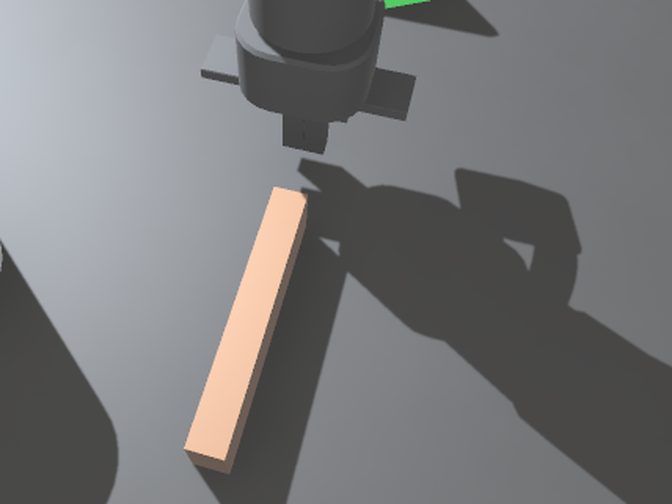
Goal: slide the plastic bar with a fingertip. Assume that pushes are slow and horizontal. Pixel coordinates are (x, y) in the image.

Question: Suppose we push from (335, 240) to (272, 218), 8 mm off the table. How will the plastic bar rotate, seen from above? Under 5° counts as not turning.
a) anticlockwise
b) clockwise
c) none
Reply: a
